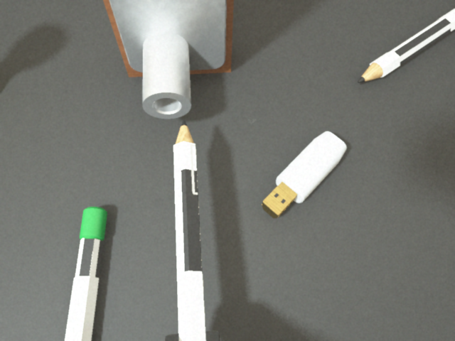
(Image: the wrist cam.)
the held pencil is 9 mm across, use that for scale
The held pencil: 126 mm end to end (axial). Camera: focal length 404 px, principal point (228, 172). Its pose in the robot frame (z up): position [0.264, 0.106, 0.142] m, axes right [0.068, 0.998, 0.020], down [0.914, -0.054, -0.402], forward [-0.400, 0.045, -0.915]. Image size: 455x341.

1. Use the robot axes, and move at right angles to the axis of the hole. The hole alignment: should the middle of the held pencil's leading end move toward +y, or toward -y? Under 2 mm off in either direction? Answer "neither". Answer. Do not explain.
-y
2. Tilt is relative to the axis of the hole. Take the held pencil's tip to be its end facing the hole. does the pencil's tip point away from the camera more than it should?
yes
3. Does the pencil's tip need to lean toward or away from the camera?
It needs to lean toward the camera.
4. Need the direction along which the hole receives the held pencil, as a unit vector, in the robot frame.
[-1.00, -0.01, 0.00]
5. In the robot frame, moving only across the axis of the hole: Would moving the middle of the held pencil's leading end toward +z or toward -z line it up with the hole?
+z
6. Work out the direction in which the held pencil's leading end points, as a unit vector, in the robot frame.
[-1.00, -0.01, -0.04]
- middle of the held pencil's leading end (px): (183, 120)
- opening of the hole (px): (167, 106)
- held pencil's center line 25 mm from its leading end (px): (186, 179)
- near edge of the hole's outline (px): (166, 98)
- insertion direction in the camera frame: [-0.08, -0.91, 0.40]
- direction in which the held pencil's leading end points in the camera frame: [-0.08, -0.90, 0.43]
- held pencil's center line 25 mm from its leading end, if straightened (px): (185, 180)
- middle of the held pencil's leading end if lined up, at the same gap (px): (167, 120)
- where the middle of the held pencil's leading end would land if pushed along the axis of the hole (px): (183, 106)
